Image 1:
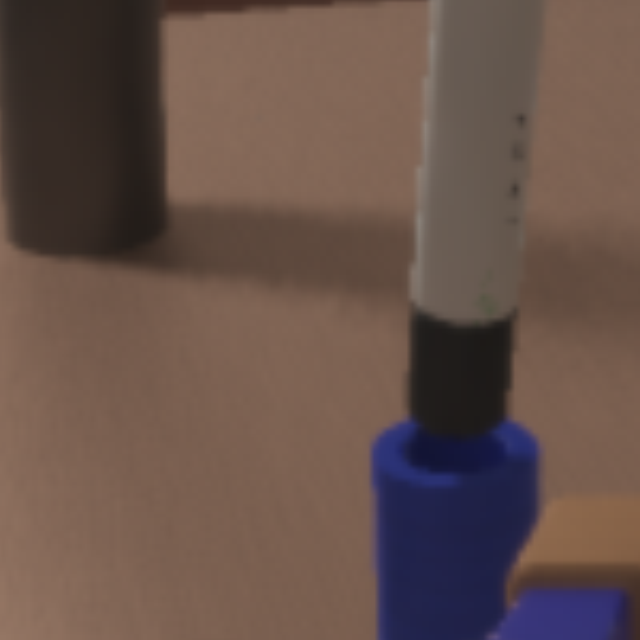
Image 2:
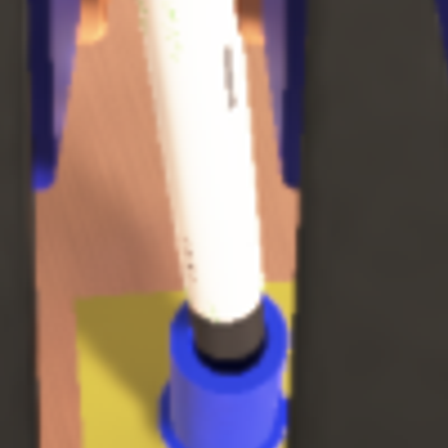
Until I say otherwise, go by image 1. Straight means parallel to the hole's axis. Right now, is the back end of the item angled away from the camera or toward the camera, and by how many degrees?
Toward the camera, 7 degrees
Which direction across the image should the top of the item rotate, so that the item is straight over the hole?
Left
